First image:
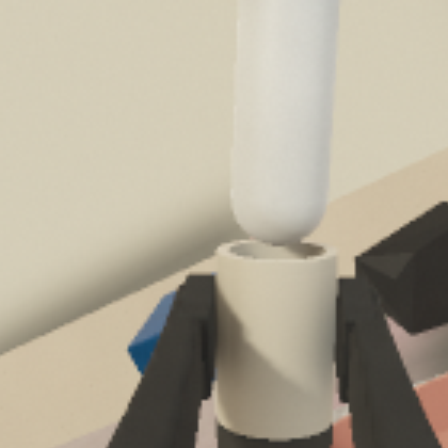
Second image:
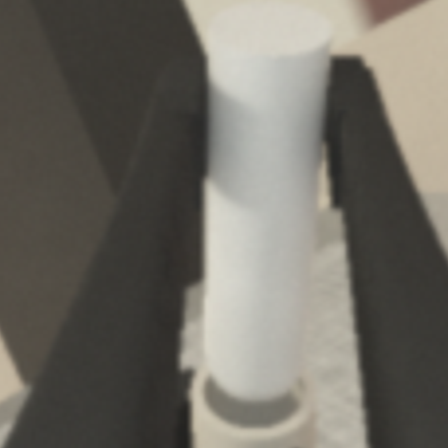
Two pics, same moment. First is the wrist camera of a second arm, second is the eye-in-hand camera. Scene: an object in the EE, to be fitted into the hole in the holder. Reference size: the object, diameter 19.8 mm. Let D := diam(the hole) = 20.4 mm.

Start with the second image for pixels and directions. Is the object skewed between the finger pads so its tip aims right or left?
left
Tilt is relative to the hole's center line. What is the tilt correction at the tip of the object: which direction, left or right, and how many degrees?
Right, 3°
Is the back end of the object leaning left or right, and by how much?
Right, 3°
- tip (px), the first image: (277, 244)
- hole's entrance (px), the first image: (277, 249)
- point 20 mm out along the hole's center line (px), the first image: (278, 152)
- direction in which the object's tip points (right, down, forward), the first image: [-0.03, 0.98, 0.21]
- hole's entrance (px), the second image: (253, 390)
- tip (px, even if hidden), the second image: (253, 386)
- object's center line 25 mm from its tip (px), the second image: (258, 289)
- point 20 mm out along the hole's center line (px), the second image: (252, 314)
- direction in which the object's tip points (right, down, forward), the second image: [0.00, 0.86, 0.51]
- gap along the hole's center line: 1.1 mm
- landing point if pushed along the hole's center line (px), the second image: (253, 390)
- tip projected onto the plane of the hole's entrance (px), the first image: (276, 249)
